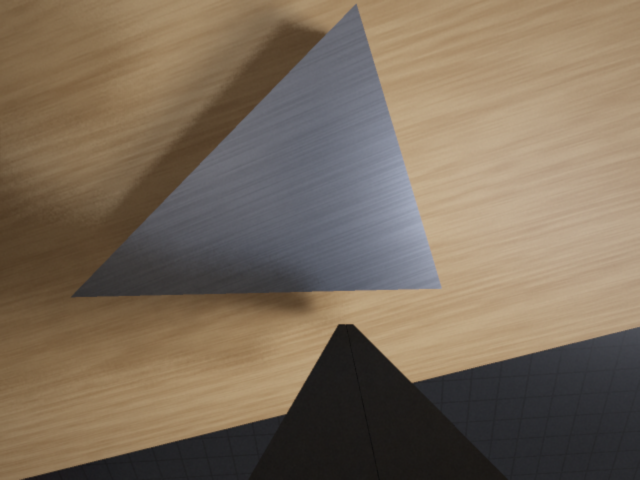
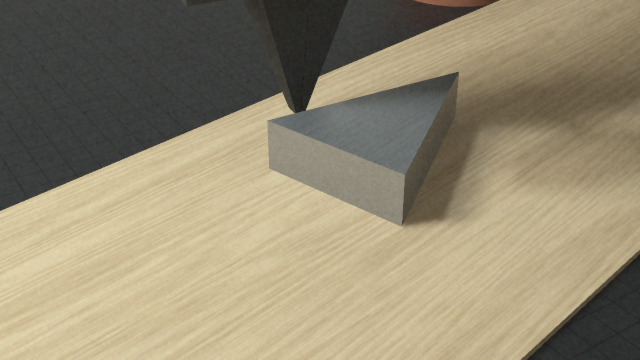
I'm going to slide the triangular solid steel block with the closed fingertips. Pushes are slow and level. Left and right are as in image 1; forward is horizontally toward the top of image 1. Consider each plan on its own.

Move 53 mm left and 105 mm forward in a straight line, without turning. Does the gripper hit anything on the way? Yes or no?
Yes

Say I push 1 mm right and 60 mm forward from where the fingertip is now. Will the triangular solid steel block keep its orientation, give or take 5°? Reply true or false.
false

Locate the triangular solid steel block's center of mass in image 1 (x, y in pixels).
(287, 204)

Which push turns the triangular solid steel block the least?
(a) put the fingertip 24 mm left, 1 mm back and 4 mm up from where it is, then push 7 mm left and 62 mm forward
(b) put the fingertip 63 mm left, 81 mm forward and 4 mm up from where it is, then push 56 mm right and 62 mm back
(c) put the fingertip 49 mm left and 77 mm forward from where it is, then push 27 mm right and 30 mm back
(c)

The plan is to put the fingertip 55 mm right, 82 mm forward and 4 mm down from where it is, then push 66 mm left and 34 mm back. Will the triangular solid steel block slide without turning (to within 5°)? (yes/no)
yes

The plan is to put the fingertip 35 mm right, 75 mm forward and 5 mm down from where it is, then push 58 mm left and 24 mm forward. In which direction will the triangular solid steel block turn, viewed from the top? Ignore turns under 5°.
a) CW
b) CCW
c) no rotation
b

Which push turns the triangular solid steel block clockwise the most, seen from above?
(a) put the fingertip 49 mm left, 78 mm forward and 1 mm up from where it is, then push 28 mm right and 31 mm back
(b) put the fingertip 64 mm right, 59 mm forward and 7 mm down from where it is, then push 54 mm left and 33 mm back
(b)

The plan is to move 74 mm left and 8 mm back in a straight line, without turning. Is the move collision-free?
Yes.

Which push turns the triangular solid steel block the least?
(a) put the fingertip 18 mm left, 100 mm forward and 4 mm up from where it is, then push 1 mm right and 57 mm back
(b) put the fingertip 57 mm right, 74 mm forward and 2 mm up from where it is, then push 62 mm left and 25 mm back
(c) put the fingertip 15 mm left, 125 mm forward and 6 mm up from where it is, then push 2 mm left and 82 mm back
(b)
